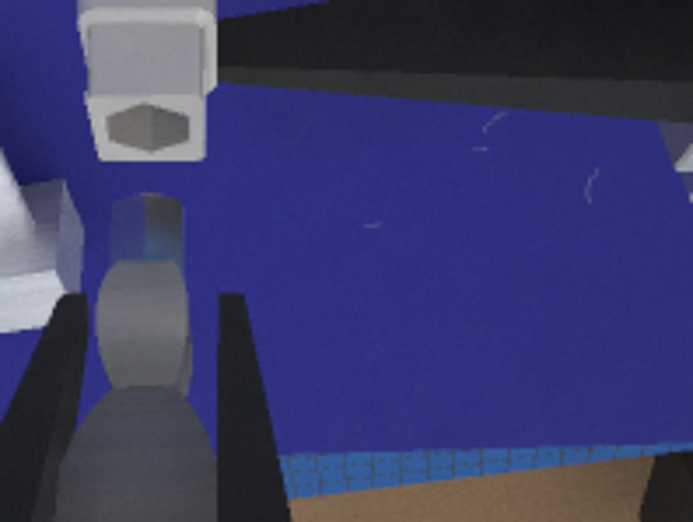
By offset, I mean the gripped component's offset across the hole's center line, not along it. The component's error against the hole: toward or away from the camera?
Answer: Away
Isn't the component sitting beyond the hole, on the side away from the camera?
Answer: Yes
